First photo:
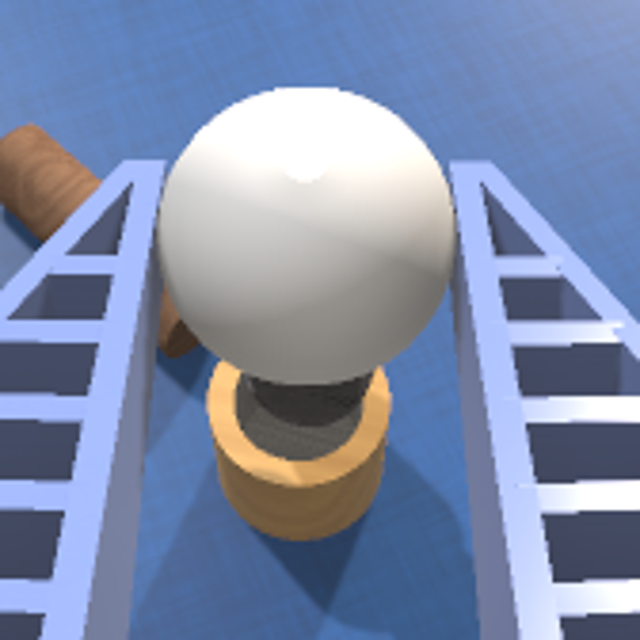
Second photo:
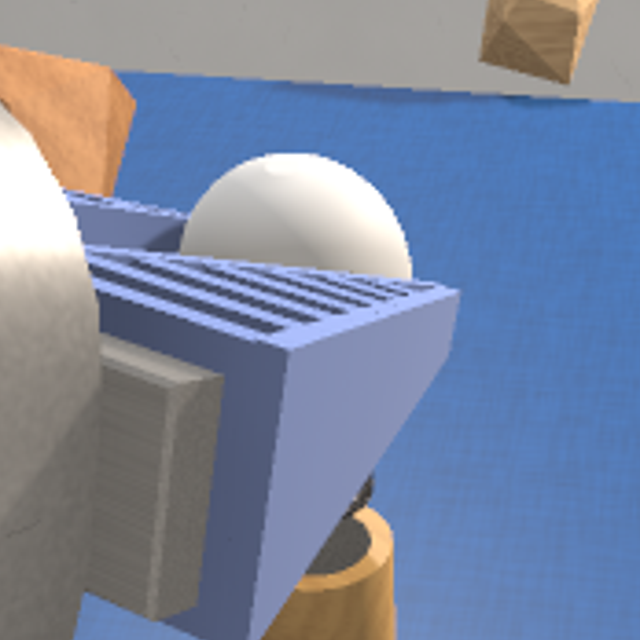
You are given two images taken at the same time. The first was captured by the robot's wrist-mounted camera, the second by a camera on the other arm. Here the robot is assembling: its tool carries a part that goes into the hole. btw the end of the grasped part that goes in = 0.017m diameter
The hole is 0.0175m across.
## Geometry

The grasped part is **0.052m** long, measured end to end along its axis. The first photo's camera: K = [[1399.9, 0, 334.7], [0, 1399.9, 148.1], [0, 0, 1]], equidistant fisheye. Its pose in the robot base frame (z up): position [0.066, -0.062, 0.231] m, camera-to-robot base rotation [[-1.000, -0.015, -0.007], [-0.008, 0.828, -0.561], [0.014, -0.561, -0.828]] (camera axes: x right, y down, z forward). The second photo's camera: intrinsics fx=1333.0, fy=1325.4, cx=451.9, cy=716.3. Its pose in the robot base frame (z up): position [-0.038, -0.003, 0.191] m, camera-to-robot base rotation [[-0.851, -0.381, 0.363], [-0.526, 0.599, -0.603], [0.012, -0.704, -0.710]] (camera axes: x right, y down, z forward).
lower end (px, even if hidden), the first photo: (308,367)
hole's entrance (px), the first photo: (298,400)
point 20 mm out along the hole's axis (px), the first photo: (297,334)
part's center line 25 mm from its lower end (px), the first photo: (307,283)
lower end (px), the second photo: (320,492)
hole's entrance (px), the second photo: (316,541)
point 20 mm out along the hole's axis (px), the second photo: (308,435)
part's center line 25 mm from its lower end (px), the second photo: (304,351)
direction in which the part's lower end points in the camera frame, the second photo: [0.02, 0.67, 0.74]
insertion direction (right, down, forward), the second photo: [-0.01, 0.70, 0.71]
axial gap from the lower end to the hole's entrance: 10.0 mm
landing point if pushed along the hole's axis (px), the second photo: (324,543)
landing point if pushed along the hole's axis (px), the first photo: (309,399)
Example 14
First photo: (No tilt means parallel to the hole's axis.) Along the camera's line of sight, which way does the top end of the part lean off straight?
Toward the camera
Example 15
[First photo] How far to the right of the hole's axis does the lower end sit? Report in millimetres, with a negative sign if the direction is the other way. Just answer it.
1.4
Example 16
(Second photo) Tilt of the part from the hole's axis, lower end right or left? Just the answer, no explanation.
right
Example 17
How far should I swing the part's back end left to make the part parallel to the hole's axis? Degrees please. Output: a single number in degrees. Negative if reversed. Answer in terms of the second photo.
-2
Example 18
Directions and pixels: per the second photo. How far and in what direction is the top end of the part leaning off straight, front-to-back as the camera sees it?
2° toward the camera
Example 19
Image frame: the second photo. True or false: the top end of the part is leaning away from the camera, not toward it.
False
